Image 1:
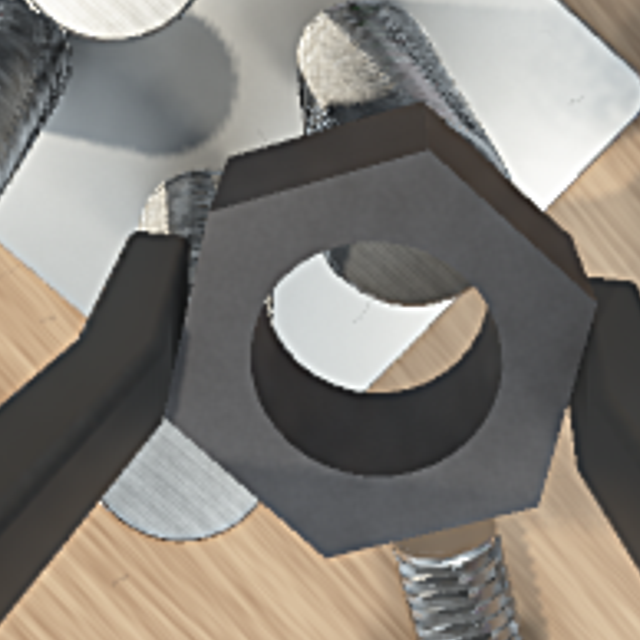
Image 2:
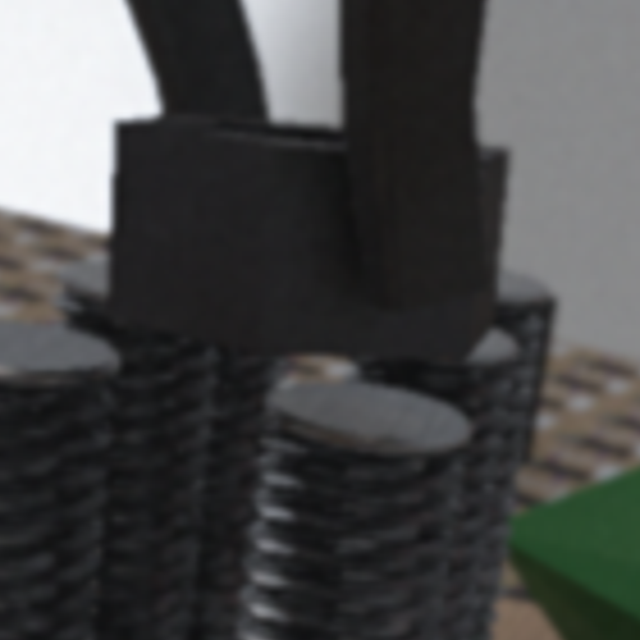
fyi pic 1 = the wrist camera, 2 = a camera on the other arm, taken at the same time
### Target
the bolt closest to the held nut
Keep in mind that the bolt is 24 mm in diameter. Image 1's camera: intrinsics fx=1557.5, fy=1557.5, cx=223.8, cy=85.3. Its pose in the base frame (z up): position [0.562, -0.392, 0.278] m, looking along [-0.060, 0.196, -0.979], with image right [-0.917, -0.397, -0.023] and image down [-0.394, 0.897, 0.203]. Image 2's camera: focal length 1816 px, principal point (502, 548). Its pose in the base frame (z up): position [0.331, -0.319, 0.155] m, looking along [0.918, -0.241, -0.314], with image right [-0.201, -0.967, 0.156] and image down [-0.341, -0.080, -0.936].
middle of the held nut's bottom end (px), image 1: (375, 288)
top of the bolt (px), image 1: (415, 214)
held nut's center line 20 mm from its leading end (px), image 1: (375, 359)
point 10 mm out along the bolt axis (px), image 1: (423, 240)
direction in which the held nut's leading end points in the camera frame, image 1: [0.10, -0.22, 0.97]
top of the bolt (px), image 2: (370, 408)
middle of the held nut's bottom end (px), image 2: (308, 324)
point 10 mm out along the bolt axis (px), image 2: (382, 321)
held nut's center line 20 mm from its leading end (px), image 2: (321, 138)
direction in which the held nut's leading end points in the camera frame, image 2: [-0.10, 0.96, 0.27]
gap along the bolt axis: 8.2 mm
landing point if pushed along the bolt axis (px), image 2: (299, 397)
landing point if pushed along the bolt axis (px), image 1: (370, 265)
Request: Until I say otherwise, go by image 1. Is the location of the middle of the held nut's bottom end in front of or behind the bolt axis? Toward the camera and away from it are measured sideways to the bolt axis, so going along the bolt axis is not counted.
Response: behind
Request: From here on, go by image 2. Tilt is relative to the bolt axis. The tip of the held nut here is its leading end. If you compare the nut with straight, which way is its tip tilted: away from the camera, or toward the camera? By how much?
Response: Toward the camera, 3 degrees
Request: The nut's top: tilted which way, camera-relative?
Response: Away from the camera.
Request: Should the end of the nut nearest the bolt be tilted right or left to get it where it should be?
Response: left
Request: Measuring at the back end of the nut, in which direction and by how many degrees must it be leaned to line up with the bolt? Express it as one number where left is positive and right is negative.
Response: -3°
